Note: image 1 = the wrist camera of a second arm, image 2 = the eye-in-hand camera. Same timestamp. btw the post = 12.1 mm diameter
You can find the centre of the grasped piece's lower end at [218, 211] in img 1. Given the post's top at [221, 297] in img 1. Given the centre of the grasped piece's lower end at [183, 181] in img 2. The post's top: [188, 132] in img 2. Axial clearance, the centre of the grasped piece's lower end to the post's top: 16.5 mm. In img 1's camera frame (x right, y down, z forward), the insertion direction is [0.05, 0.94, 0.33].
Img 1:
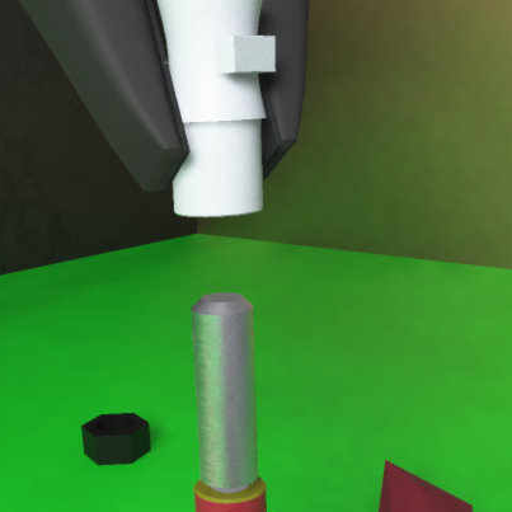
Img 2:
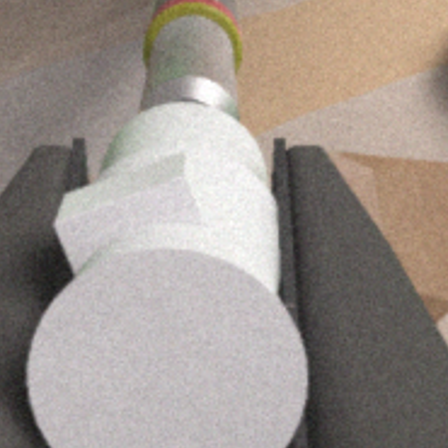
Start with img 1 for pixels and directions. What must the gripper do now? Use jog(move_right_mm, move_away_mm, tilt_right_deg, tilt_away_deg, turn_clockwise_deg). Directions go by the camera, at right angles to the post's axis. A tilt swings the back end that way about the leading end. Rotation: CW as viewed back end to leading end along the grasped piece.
jog(-0.2, -0.1, 0, -1, 0)

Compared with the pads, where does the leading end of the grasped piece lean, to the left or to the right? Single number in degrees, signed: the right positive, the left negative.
-1
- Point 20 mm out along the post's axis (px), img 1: [216, 192]
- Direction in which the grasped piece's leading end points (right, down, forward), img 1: [0.05, 0.95, 0.31]
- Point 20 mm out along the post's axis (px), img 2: [184, 194]
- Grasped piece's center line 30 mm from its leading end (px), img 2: [171, 328]
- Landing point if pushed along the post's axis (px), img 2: [186, 132]
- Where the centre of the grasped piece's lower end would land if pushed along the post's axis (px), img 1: [222, 297]
